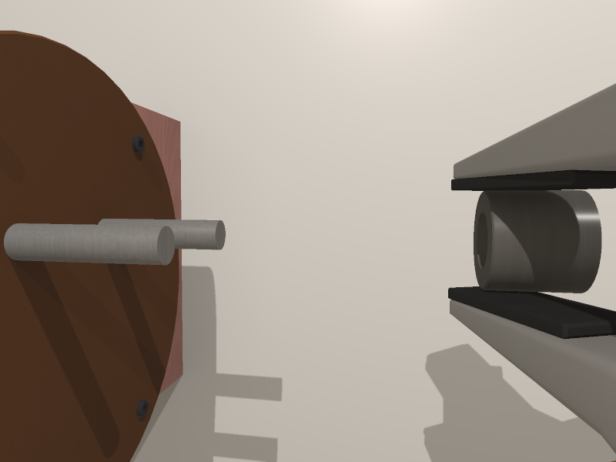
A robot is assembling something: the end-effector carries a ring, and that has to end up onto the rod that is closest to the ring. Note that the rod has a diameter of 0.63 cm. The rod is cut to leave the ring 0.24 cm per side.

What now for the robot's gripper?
It's lined up and straight, so push it straight on.
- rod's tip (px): (220, 235)
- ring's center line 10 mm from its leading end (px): (537, 241)
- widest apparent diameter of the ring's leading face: 99 px
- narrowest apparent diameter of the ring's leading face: 19 px
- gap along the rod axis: 52.7 mm
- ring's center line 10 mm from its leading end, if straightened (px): (537, 241)
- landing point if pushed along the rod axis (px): (221, 234)
